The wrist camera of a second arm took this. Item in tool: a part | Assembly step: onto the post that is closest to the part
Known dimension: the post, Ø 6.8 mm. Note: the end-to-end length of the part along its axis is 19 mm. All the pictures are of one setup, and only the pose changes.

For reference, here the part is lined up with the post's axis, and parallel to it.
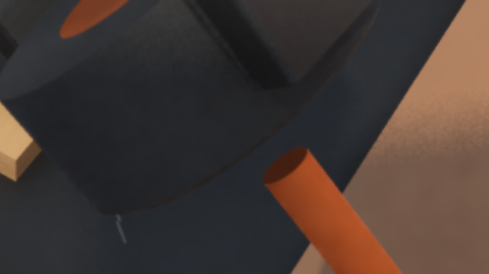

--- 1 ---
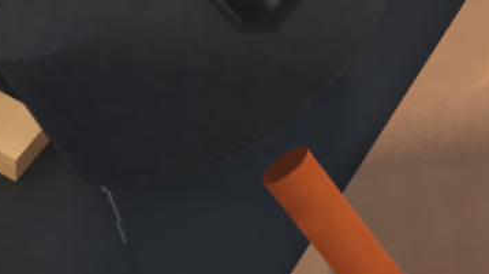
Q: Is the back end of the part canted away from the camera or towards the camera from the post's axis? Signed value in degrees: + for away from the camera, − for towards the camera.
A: -8

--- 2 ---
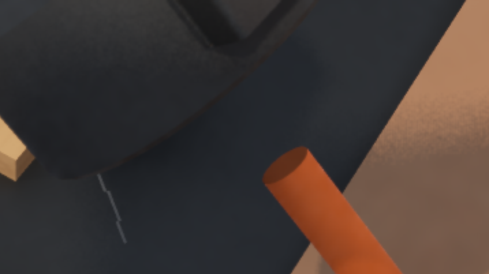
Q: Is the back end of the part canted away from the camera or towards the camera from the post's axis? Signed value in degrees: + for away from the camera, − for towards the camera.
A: 0

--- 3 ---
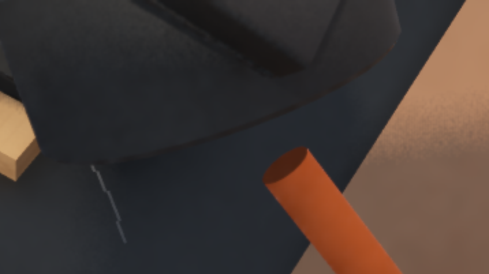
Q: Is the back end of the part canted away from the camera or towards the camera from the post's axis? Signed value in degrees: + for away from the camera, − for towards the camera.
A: 3

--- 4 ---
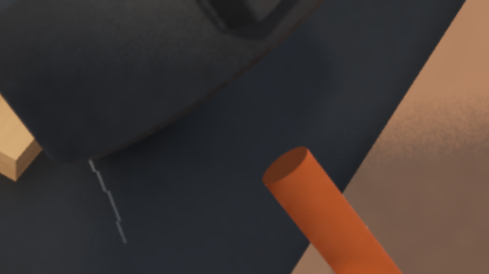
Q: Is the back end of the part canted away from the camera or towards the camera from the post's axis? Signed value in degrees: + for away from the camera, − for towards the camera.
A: 1

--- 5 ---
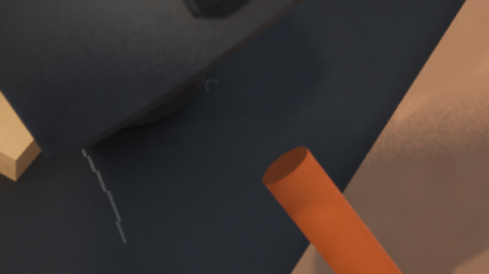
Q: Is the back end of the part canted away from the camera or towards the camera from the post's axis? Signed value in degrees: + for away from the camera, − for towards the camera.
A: 9

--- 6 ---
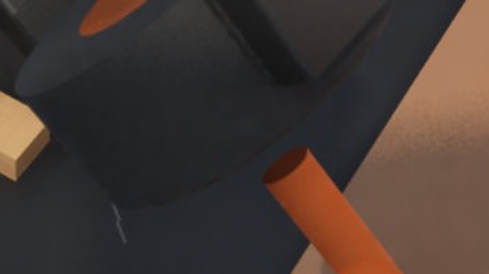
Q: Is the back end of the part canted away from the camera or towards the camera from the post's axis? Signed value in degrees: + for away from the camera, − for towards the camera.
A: 0

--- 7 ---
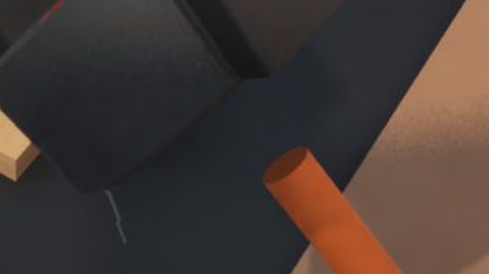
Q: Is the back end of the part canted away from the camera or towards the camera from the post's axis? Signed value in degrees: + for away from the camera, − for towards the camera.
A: 7
